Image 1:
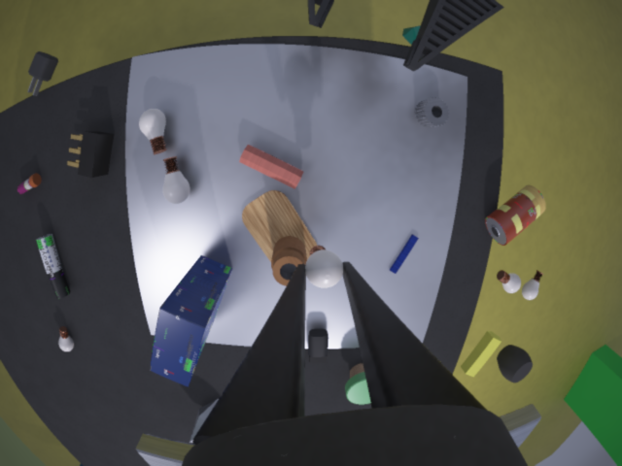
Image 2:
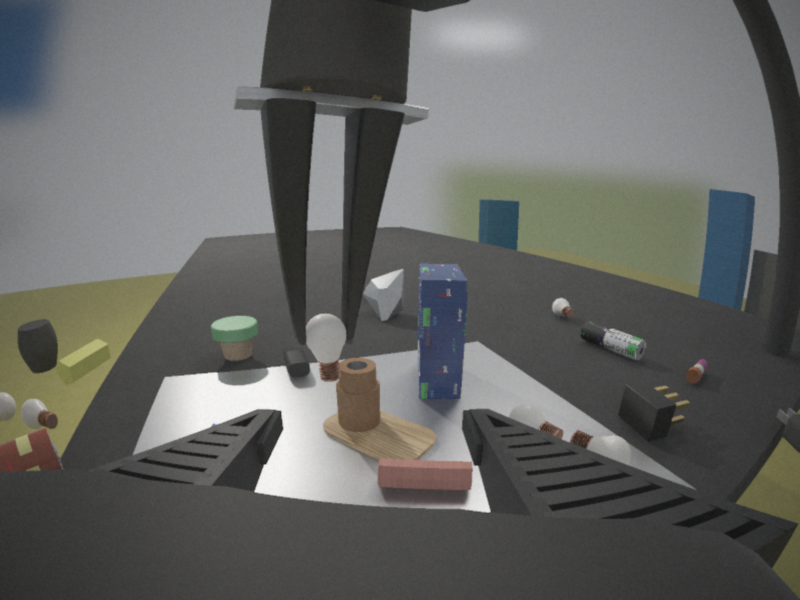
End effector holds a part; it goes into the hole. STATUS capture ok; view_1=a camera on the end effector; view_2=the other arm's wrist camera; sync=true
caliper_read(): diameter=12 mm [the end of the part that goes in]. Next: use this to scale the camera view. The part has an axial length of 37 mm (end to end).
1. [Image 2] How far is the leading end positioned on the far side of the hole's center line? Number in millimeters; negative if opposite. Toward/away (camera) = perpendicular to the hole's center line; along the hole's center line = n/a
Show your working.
Image 2: leading end at (330, 377), hole at (357, 365)
Image 1: leading end at (318, 253), hole at (289, 271)
Let g be the gap along the axis, d the offset away from image 2's camera, and s the offset to the right in image 2
s ≈ -15.7 mm
In image 2 it looks -6.5 mm out along the axis: 0.91 g + 0.41 d + 0.01 s = -6.5
In image 1 it looks -13.1 mm out along the axis: 0.42 g + 0.89 d - 0.18 s = -13.1
Solving: g = 1.4 mm, d = -18.5 mm
=> -18.5
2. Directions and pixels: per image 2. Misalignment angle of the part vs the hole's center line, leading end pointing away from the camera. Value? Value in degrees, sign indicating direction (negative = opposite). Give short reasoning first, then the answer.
If it were straight, the part would be seen about 64° from end-on
It's seen about 63° from end-on
Its tail end leans 64 - 63 = 1° towards the camera, so its leading end points away from the camera
=> 1
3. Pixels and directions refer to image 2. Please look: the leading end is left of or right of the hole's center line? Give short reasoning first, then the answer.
Leading end at (330, 377), hole at (357, 365)
Gap along the axis ≈ 1.6 mm
Pushed straight in, it lands at (330, 380)
Its miss has a component of 26.9 px left
Scale that way ≈ 1.72 px/mm
Offset = 26.9 / 1.72 = 15.6 mm
=> left
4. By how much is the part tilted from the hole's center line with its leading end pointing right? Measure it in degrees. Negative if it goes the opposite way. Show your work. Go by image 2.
Leading end at (330, 377)
30 mm back along its center line: (324, 327)
If it were straight, that would be at (327, 326)
The difference has a component of 3.0 px left
At about 1.87 px/mm, that's 3.0 / 1.87 = 1.6 mm
Its tail end leans asin(1.6 / 30) = 3° that way, so its leading end points right
=> 3
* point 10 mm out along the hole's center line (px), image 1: (288, 278)
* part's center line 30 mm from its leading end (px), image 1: (325, 271)
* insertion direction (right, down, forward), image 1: [-0.06, -0.30, 0.95]
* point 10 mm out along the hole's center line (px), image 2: (356, 350)
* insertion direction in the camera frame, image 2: [-0.01, 0.97, 0.26]
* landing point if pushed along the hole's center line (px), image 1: (317, 252)
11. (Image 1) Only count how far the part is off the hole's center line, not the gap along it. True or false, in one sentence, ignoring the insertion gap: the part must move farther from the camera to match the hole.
True, it must move farther from the camera.
